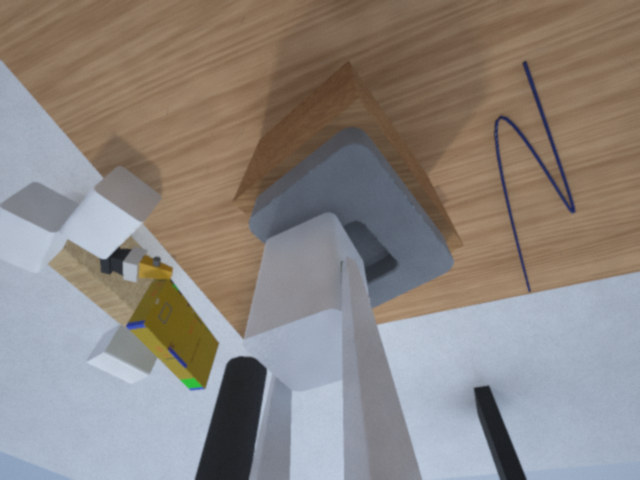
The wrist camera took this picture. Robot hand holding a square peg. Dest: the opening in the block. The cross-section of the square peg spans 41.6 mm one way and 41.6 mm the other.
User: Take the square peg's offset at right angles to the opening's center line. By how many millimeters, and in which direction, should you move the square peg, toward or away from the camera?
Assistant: 9 mm away from the camera
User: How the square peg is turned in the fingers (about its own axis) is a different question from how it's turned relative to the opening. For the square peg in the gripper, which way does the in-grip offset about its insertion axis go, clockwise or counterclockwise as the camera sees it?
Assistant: clockwise
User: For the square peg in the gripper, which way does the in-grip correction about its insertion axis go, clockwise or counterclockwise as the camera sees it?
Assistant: counterclockwise
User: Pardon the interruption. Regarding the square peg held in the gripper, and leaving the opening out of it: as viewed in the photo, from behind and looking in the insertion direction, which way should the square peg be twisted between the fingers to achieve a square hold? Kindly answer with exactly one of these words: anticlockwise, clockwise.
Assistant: anticlockwise
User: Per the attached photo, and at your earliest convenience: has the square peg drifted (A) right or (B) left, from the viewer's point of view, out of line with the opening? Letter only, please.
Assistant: B
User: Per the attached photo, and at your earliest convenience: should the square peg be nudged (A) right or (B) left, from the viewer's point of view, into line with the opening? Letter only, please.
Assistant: A
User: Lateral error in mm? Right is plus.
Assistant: -18 mm
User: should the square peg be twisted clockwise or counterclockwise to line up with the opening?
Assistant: counterclockwise
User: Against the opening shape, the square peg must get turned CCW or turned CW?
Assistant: CCW
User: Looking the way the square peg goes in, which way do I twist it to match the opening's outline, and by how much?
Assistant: Counterclockwise, 12°
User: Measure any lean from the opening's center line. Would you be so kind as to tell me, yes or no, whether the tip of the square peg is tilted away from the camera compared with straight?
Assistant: Yes
